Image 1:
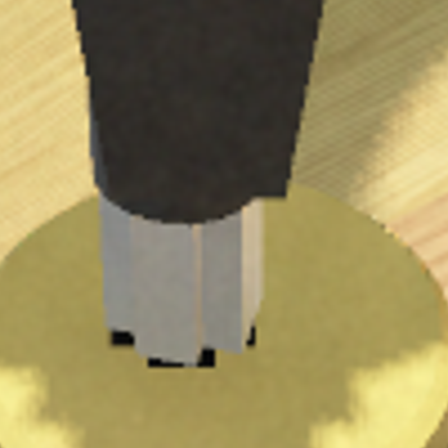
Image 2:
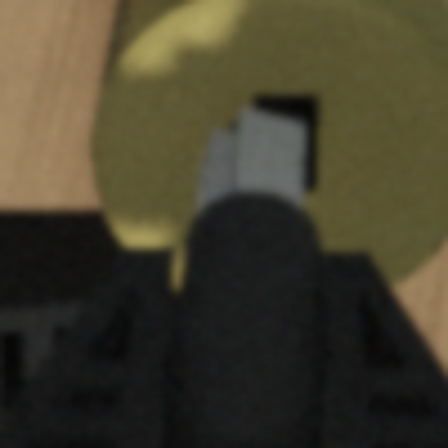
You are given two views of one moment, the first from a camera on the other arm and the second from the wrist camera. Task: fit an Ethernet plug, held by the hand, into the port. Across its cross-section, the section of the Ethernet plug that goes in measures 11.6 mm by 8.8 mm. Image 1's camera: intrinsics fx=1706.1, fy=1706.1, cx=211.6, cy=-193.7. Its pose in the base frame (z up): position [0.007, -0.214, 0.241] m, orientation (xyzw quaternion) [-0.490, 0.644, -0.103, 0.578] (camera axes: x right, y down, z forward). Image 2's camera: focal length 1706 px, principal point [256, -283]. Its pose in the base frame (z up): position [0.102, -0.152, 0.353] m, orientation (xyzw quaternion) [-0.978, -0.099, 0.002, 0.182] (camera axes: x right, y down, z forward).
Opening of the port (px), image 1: [182, 316]
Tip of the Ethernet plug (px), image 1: [184, 314]
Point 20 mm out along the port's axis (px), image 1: [180, 125]
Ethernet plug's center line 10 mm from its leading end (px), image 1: [182, 220]
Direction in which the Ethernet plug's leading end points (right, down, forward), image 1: [0.01, 0.89, 0.46]
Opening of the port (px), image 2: [284, 144]
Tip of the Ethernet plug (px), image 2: [257, 160]
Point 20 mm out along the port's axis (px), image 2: [284, 262]
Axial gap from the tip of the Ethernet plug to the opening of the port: 3 mm
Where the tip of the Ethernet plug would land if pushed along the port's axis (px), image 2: [258, 145]
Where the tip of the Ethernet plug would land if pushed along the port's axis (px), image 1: [184, 341]

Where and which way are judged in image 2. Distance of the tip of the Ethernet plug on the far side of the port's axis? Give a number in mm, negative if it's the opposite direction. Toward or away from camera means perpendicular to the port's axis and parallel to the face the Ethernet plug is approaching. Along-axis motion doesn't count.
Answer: 0

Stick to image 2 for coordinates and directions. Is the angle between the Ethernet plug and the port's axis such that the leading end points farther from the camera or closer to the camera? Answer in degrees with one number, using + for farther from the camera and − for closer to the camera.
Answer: 0

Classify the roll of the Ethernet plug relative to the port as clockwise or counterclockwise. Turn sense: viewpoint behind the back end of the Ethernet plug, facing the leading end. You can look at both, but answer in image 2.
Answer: Clockwise

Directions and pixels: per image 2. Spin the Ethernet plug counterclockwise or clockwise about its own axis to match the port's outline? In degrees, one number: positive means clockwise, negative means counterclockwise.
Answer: -15
